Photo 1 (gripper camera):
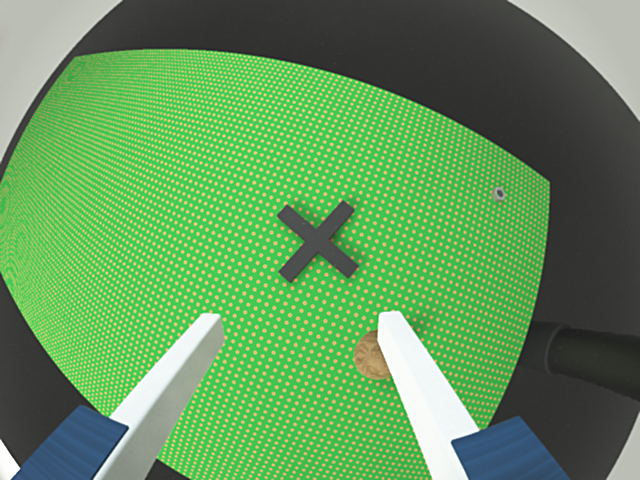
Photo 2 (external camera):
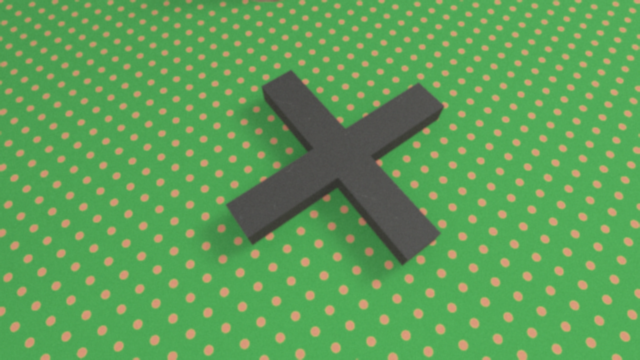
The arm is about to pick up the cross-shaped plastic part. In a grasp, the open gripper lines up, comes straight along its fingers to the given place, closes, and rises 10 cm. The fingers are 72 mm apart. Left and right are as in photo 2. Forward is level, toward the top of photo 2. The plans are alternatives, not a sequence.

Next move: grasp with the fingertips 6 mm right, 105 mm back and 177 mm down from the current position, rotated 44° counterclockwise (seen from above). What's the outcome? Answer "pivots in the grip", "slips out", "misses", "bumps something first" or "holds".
holds

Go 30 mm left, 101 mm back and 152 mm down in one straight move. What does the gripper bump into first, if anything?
Nothing
